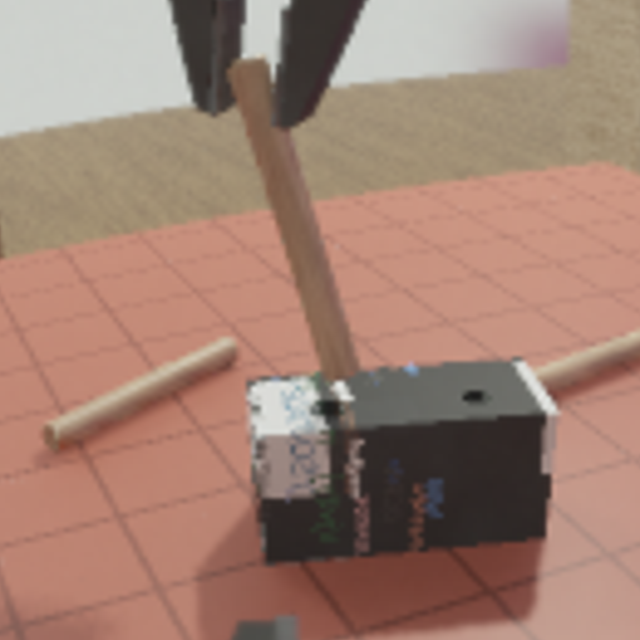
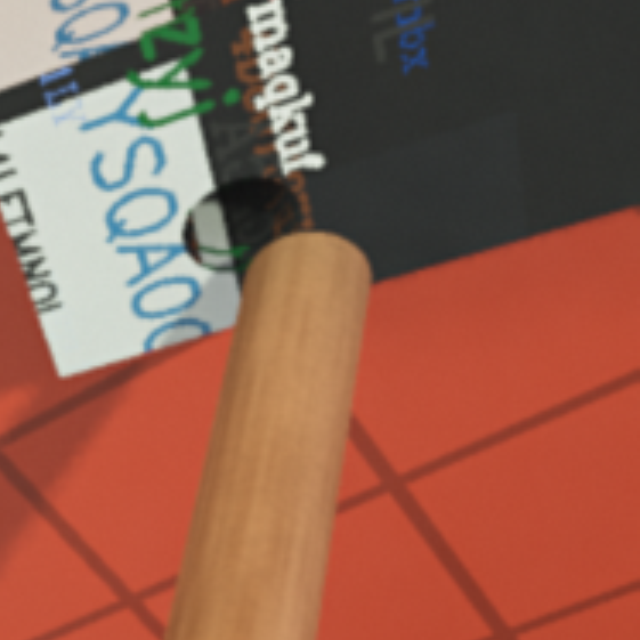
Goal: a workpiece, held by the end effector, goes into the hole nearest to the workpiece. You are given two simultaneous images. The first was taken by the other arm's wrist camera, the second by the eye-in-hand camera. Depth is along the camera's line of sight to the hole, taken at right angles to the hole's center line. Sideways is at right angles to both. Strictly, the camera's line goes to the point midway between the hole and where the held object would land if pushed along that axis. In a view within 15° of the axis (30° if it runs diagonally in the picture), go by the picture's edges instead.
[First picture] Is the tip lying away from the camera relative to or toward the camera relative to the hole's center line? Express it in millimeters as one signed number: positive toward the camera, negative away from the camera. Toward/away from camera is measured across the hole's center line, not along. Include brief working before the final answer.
The first picture: tip at (342, 373), hole at (327, 409)
The second picture: tip at (307, 279), hole at (241, 225)
Let g be the gap along the axis, d the offset away from the first picture's camera, and s the offset to the right in the first picture
s ≈ 4.0 mm
In the first picture it looks 9.0 mm out along the axis: 0.88 g + 0.47 d = 9.0
In the second picture it looks 6.0 mm out along the axis: 0.61 g - 0.79 d + 0.11 s = 6.0
Solving: g = 9.9 mm, d = 0.6 mm
=> -0.6

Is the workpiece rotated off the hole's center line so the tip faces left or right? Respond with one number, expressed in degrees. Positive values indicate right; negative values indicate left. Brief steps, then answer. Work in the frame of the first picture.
Tip at (342, 373)
50 mm back along its center line: (284, 183)
If it were straight, that would be at (337, 180)
The difference has a component of 53.2 px left
At about 4.33 px/mm, that's 53.2 / 4.33 = 12.3 mm
Its back end leans asin(12.3 / 50) = 14° that way, so its tip points right
=> +14

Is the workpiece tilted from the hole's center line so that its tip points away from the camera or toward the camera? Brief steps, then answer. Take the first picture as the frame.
If it were straight, the workpiece would be seen about 64° from end-on
It's seen about 69° from end-on
Its back end leans 69 - 64 = 5° away from the camera, so its tip points toward the camera
=> toward
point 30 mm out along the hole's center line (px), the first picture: (324, 300)
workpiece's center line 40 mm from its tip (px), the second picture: (245, 604)
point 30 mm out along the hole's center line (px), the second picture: (293, 454)
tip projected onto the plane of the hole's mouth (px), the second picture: (289, 210)
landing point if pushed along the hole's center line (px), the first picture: (343, 407)
